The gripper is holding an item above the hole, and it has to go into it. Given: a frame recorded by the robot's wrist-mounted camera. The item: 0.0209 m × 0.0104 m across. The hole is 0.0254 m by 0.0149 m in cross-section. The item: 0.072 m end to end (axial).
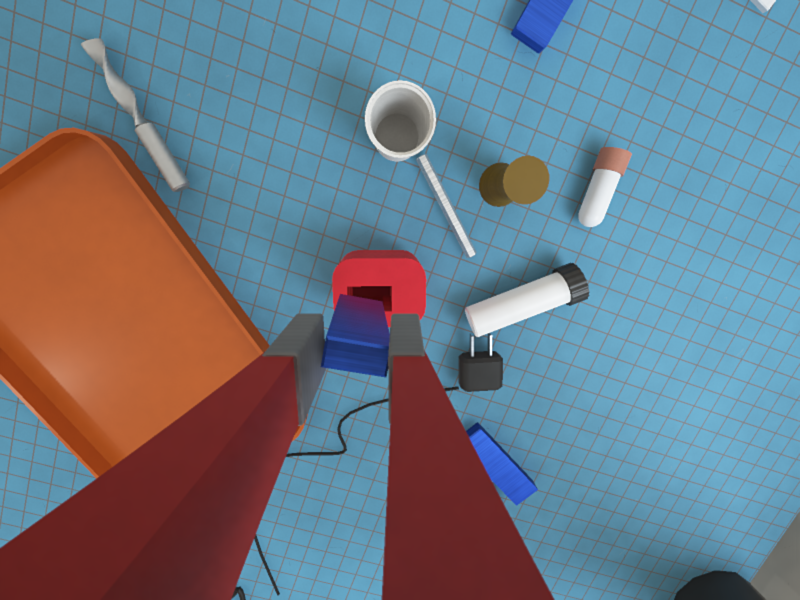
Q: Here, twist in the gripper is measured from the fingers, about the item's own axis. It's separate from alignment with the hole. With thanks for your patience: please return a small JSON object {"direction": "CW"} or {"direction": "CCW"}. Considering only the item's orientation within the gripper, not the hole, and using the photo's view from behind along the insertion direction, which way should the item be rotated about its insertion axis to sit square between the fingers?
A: {"direction": "CCW"}

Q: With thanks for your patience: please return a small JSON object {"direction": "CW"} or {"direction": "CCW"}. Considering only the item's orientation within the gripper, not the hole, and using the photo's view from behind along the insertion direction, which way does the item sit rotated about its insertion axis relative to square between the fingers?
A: {"direction": "CW"}

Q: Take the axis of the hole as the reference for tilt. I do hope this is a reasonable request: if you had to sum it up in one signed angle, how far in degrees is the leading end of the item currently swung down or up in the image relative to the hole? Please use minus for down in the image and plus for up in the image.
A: -2°

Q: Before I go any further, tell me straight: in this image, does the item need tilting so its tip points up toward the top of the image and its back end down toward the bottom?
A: Yes

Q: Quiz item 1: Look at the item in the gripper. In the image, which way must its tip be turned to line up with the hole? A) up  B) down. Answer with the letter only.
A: A

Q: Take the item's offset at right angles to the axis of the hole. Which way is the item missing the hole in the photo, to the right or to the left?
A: It's missing it to the left.

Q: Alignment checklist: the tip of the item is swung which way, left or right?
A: left

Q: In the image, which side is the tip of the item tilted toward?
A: Left

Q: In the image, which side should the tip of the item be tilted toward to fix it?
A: Right

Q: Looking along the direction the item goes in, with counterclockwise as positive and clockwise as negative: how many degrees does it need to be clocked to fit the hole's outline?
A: 12°

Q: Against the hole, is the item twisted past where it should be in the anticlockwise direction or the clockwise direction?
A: clockwise

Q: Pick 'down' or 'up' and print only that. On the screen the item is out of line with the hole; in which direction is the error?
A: up
